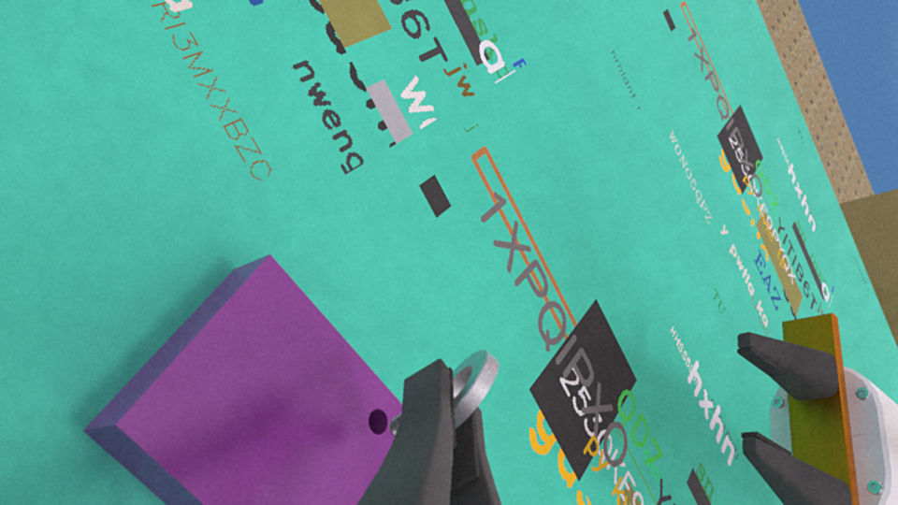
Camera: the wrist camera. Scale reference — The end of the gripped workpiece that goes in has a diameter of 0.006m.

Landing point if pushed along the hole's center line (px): x=368, y=431
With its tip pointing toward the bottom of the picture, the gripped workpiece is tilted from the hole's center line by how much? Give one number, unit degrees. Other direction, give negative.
+13
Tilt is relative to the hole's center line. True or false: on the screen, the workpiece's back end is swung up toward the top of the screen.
True
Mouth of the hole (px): x=378, y=421
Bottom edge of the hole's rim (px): x=379, y=434
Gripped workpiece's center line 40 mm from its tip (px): x=487, y=375
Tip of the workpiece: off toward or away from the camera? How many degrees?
Away, 12°
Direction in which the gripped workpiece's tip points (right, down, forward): [-0.52, 0.45, 0.72]
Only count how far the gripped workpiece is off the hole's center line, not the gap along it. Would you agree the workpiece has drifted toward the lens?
Yes
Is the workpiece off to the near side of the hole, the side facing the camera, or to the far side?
near
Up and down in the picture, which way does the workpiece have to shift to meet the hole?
Up
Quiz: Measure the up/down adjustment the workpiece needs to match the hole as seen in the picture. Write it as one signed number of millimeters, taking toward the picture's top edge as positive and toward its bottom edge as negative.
+2.2 mm
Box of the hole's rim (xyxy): [368, 408, 387, 434]
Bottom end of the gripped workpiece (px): x=399, y=428
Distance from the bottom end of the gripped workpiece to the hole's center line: 4.2 mm
